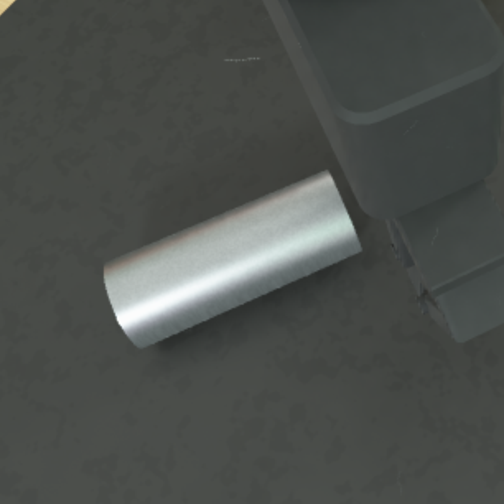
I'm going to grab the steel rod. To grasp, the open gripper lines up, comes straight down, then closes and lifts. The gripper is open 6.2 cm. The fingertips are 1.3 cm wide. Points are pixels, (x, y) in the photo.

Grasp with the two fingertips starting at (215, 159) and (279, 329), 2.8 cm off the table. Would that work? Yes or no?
No
